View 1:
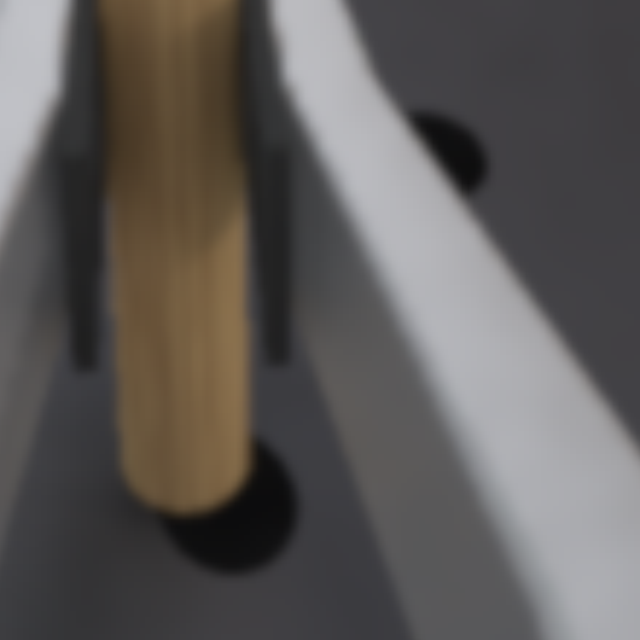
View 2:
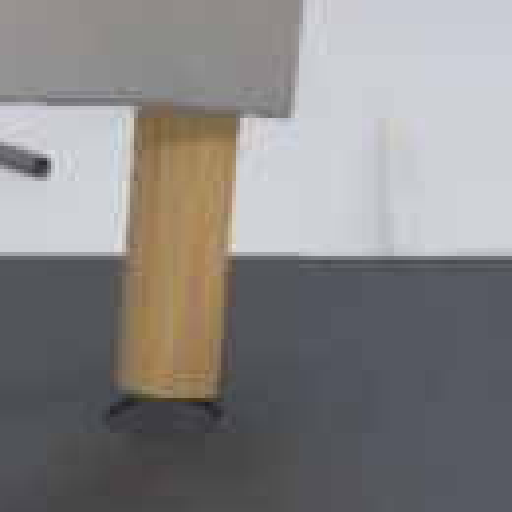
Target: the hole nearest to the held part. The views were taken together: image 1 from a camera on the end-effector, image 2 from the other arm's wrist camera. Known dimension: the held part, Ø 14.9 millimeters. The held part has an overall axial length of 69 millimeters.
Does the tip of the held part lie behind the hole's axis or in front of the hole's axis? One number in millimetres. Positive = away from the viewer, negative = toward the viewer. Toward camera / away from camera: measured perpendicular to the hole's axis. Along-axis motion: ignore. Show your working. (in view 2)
View 2: tip at (166,386), hole at (164,416)
View 1: tip at (185,454), hole at (227,498)
Let g be the gap along the axis, d the offset away from view 2's camera, and s the offset to the right in view 2
s ≈ 0.5 mm
In view 2 it looks 4.4 mm out along the axis: 0.9 g + 0.43 d = 4.4
In view 1 it looks -5.8 mm across the axis (right is positive): -0.95 d + 0.31 s = -5.8
Solving: g = 1.9 mm, d = 6.3 mm
Answer: 6.3

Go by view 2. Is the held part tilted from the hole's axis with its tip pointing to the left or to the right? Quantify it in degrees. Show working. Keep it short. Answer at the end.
Tip at (166,386)
30 mm back along its center line: (182,182)
If it were straight, that would be at (158,190)
The difference has a component of 24.2 px to the right
At about 7.08 px/mm, that's 24.2 / 7.08 = 3.4 mm
Its top leans asin(3.4 / 30) = 7° that way, so its tip points to the left
Answer: 7° left

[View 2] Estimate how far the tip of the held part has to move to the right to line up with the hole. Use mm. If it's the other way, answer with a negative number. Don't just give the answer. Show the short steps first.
Tip at (166,386), hole at (164,416)
Gap along the axis ≈ 1.9 mm
Pushed straight in, it lands at (166,398)
Its miss has a component of 3.5 px to the right
Scale that way ≈ 6.76 px/mm
Offset = 3.5 / 6.76 = 0.5 mm
Answer: -0.5

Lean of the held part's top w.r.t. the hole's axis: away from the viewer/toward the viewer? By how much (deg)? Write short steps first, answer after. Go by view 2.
If it were straight, the held part would be seen about 66° from end-on
It's seen about 78° from end-on
Its top leans 78 - 66 = 12° away from the viewer, so its tip points toward the viewer
Answer: 12° away

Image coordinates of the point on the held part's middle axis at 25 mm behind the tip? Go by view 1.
(179,280)

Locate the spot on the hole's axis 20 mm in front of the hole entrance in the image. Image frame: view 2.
(159,287)

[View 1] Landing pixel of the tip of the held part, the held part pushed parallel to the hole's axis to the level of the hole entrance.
(183,464)
